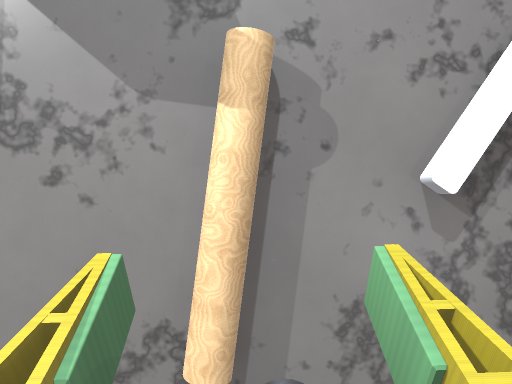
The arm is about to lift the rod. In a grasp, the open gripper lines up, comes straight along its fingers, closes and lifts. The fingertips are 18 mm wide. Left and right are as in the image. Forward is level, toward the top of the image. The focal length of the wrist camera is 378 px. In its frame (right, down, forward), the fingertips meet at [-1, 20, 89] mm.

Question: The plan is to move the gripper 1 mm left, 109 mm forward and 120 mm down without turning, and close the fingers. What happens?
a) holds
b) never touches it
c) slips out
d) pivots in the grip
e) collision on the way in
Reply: b

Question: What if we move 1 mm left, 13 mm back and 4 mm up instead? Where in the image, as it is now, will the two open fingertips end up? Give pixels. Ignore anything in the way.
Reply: [120, 347] and [370, 338]

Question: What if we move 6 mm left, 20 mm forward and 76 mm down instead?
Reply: [171, 194] and [299, 190]
